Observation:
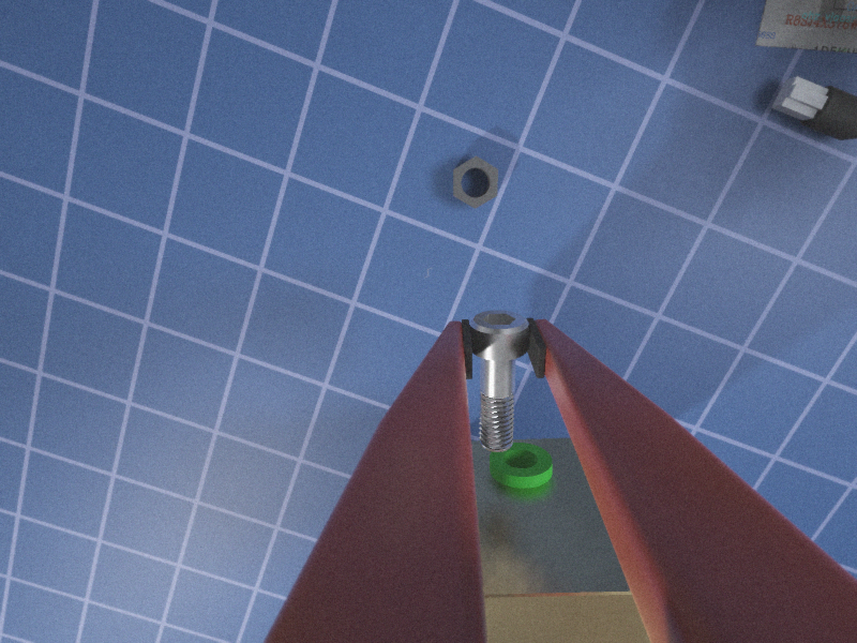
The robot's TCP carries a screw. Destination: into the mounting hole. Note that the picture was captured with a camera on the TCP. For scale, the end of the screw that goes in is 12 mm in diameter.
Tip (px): (496, 442)
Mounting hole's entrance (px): (520, 458)
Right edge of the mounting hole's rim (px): (537, 459)
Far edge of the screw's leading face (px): (496, 433)
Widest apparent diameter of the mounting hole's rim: 35 px
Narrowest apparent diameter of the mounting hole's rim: 19 px
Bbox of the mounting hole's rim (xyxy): [503, 449, 537, 468]
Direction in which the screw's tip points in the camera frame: [0.03, 0.92, 0.38]

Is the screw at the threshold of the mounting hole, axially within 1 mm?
No
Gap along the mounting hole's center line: 11.1 mm
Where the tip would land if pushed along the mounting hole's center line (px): (496, 469)

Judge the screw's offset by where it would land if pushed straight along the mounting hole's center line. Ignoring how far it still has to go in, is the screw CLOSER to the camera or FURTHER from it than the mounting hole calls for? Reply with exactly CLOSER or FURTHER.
CLOSER

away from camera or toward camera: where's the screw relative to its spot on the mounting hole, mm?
toward camera, 7.9 mm

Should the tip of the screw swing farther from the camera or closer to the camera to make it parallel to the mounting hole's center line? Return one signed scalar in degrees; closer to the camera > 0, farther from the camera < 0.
6

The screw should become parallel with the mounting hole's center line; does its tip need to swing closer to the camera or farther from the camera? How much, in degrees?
Closer, 6°
